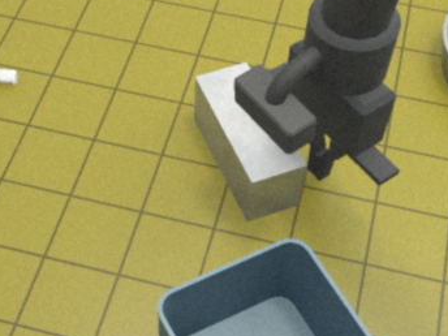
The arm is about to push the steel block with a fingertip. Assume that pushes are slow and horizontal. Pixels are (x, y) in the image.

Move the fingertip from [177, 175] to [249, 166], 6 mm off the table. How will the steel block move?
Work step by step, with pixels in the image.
In the image, it goes mostly right.
The center of mass is at [246, 140]. Projected to the push's height, it's at [244, 156].
The push's line passes below the center of mass.
Pushing right, below the center of mass, turns it counterclockwise.
Answer: It slides, and turns counterclockwise by about 15° (seen from above).
